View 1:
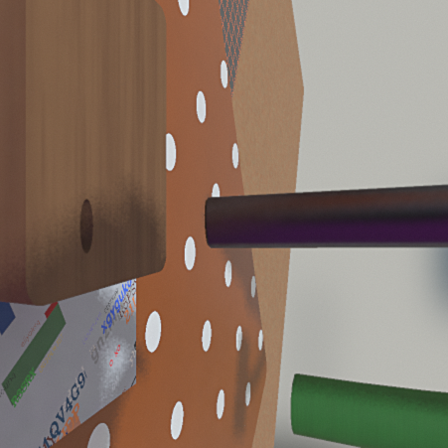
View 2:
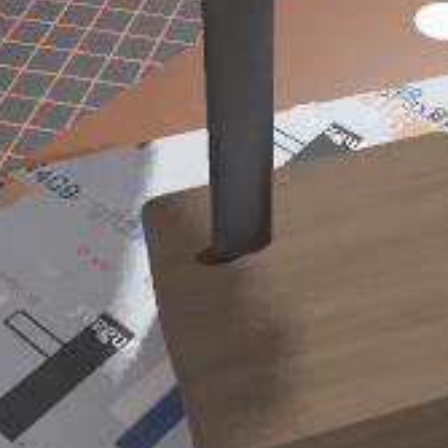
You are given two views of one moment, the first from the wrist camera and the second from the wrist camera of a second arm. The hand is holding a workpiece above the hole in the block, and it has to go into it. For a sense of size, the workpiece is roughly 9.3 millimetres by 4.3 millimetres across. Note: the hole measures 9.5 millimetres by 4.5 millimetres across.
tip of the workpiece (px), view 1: x=207, y=222
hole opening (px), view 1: x=86, y=226
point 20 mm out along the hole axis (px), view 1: x=199, y=228
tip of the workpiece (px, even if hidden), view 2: x=242, y=247
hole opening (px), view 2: x=222, y=253
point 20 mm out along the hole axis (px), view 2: x=214, y=171
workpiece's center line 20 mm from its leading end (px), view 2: x=240, y=150
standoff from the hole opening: 17.0 mm
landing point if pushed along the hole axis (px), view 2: x=247, y=315
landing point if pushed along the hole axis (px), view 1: x=122, y=221
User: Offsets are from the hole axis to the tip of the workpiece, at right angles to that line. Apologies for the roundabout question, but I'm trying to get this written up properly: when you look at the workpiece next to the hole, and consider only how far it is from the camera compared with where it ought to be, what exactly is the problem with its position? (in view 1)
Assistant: It's too far from the camera
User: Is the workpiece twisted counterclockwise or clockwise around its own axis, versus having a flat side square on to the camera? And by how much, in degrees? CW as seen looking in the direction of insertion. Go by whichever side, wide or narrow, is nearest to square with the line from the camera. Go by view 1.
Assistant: 1° counterclockwise
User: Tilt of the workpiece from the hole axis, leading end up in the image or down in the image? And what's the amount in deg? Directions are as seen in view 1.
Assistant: 2° down
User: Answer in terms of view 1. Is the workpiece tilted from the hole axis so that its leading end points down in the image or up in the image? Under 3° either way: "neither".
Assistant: neither
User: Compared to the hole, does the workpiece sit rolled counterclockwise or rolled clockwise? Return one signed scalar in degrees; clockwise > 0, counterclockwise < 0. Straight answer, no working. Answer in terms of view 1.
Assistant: 0
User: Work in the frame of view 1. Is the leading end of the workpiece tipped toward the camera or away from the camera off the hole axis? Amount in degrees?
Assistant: 0°
